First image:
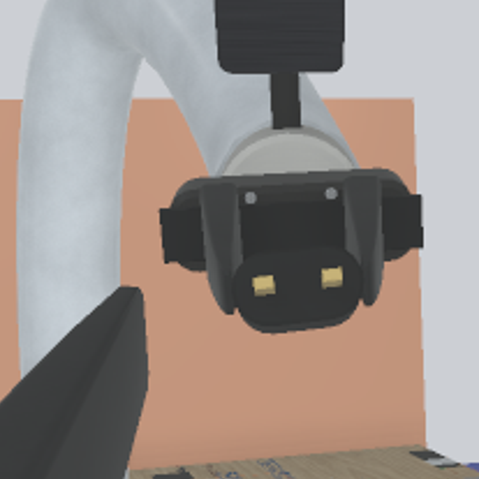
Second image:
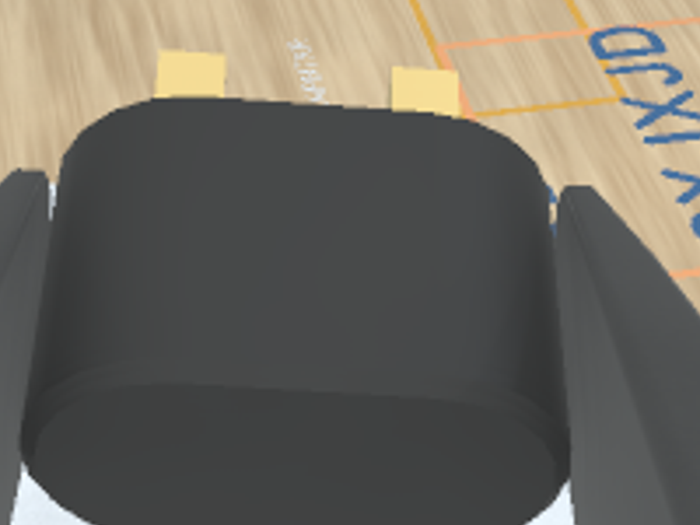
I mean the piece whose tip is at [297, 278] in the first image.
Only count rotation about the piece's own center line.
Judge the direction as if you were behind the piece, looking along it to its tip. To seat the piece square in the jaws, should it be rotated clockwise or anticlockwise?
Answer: anticlockwise

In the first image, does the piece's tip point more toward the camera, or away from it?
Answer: toward

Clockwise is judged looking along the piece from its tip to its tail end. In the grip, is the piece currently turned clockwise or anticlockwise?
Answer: anticlockwise

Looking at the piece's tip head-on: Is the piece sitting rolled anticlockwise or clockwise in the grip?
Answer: anticlockwise

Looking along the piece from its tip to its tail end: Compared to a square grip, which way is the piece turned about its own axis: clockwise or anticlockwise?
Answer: anticlockwise
